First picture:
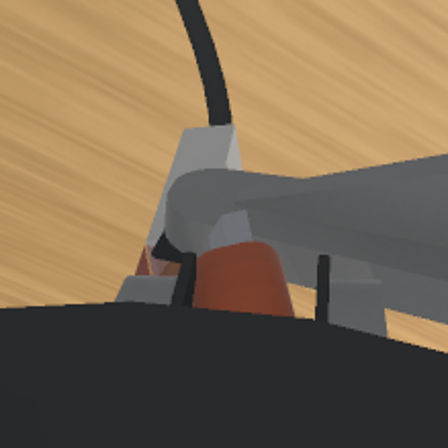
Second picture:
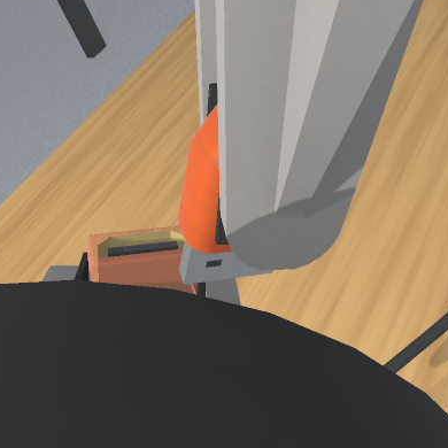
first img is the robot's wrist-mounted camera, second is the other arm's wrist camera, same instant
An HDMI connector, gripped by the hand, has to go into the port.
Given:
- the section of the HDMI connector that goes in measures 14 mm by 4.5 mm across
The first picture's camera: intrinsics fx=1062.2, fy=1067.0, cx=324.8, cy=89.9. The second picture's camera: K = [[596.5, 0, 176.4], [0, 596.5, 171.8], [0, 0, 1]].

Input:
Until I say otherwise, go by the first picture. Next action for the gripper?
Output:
Tilt the HDMI connector's back end 9° left and 6° to the far side, pivoting on its leading end. Roll it 3° clockwise, as seen from its back end. Shift the HDMI connector 4.9 mm left and 13.1 mm to the far side. Then slide it straight in.
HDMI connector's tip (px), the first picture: (238, 269)
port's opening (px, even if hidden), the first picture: (175, 353)
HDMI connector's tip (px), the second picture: (224, 267)
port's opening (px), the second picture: (143, 243)
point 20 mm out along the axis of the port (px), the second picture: (144, 132)
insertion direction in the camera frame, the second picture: [-0.04, 0.85, 0.52]
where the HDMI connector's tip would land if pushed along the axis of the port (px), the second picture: (223, 271)
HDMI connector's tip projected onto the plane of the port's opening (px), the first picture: (238, 265)
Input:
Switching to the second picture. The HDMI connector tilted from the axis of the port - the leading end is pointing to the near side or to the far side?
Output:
far side
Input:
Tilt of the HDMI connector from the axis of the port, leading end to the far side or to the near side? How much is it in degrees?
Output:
far side, 9°
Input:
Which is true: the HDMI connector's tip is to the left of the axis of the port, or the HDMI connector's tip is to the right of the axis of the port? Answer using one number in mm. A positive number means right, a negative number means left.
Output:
12.7
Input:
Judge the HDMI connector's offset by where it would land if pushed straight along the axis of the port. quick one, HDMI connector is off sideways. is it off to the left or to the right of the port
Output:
to the right
